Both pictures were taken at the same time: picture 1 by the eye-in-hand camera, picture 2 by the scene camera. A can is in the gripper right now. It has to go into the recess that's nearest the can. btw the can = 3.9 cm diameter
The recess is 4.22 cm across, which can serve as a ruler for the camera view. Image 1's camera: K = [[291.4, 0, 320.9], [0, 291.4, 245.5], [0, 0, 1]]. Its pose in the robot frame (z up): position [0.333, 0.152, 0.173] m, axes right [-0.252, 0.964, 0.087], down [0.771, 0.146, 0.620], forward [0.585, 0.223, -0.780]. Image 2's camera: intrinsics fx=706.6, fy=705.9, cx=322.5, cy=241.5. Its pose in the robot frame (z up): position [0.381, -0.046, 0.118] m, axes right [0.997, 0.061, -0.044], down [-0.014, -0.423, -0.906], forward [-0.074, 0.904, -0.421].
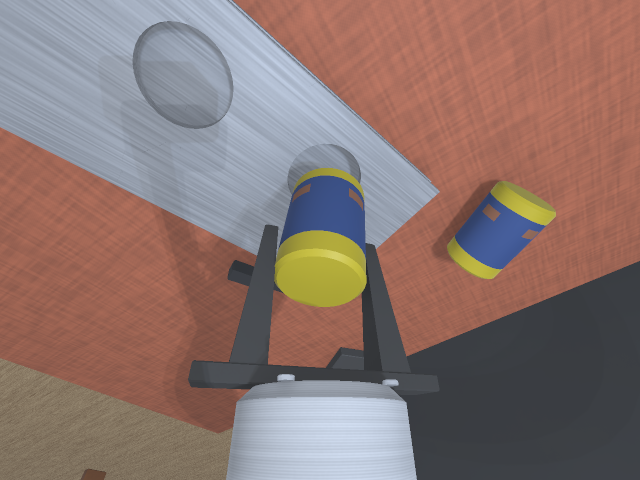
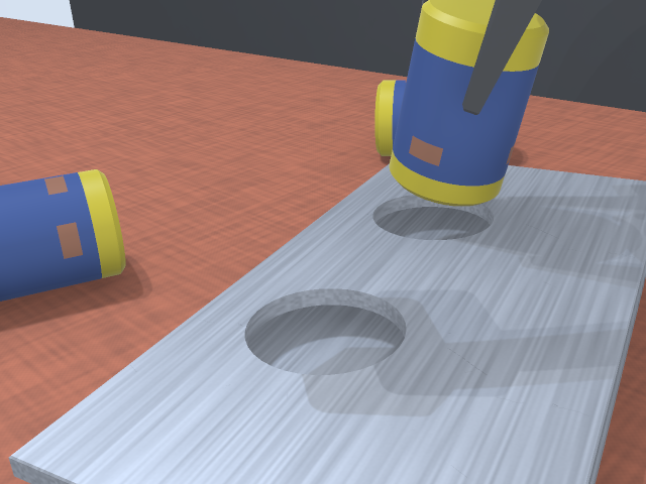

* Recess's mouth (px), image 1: [324, 180]
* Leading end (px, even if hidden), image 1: [328, 196]
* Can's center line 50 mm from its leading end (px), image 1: [320, 267]
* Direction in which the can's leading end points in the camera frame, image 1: [0.08, -0.73, 0.68]
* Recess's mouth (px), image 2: [432, 215]
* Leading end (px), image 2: [443, 180]
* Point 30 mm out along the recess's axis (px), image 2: [434, 132]
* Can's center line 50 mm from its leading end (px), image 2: [479, 39]
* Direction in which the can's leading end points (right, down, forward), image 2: [-0.13, 0.83, 0.54]
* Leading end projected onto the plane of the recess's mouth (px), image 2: [442, 212]
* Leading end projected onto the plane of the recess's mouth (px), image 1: [326, 186]
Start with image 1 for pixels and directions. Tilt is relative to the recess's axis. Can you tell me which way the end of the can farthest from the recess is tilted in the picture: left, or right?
Left
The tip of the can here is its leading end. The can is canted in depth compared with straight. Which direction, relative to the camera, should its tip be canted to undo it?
Away from the camera
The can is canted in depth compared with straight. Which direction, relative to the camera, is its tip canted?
Toward the camera
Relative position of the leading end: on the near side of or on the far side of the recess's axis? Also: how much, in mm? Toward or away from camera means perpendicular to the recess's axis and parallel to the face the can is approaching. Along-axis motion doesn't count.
Far side, 4 mm
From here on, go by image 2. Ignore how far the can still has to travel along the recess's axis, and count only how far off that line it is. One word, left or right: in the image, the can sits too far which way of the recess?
right
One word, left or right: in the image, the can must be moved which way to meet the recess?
left
